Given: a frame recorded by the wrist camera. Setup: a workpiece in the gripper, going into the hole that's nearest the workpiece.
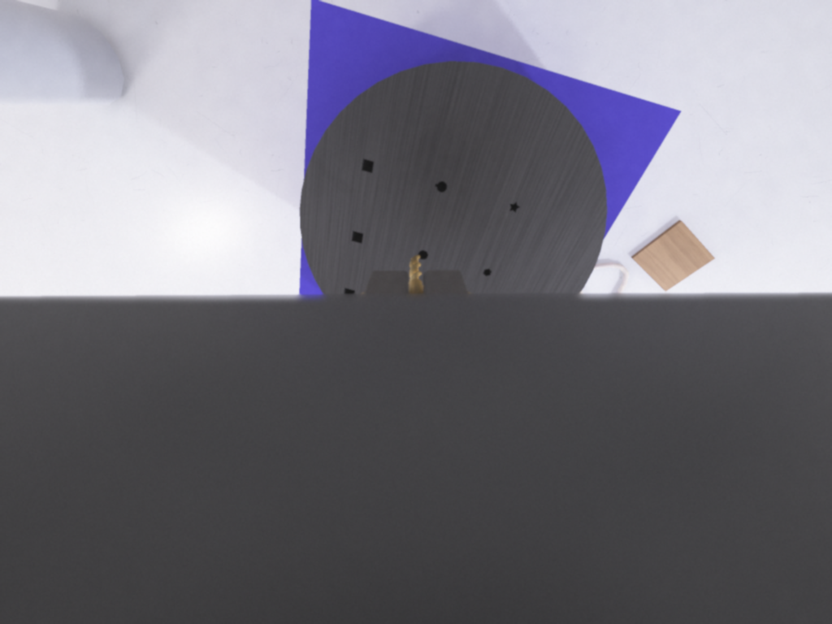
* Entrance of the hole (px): [423, 255]
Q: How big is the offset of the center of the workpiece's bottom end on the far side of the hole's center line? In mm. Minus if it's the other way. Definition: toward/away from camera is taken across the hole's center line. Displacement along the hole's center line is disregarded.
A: -4.4
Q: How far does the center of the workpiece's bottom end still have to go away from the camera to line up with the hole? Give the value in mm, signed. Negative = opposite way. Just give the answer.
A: 4.4
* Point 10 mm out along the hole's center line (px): [421, 264]
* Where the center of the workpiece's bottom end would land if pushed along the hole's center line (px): [418, 244]
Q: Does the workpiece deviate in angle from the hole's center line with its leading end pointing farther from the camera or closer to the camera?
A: Farther
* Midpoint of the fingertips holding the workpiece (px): [416, 286]
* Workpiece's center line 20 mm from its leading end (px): [415, 273]
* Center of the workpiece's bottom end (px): [415, 258]
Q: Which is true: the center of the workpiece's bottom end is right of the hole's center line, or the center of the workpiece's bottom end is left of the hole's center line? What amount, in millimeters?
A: 2.9 mm left
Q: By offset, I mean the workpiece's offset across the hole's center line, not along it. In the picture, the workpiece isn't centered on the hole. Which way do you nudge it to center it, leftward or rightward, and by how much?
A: Rightward, 2.9 mm
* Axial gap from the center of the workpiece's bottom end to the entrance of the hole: 15.5 mm
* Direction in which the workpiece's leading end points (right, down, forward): [-0.01, -0.42, 0.91]
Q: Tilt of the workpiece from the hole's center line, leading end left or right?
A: Left
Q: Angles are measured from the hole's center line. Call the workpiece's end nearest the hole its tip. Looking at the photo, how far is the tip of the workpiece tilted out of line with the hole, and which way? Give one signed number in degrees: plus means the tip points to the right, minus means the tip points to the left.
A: -4.3°
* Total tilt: 10.0°
